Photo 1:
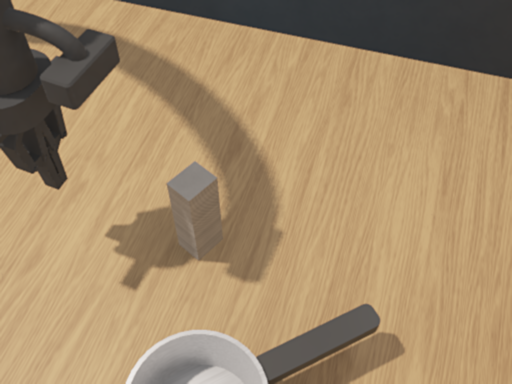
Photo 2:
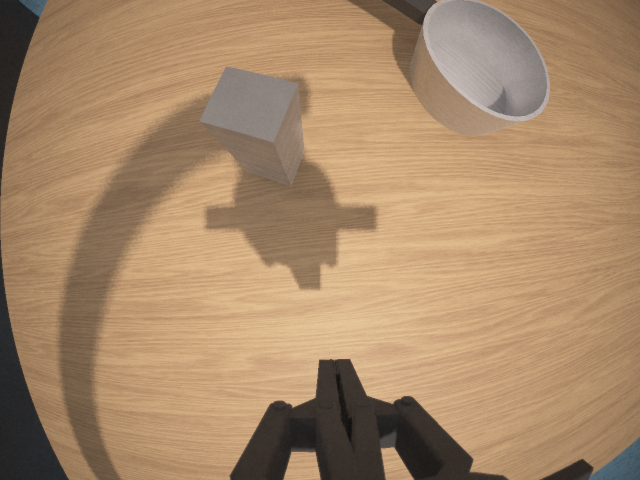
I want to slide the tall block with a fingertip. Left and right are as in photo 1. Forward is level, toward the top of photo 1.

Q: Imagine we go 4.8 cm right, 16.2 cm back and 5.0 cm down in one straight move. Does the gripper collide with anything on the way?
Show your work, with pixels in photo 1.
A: Path of the gripper's tip: (56, 181) to (92, 376)
Height above the table: 8.3 cm to 3.4 cm
Nothing is in the way.
Answer: No
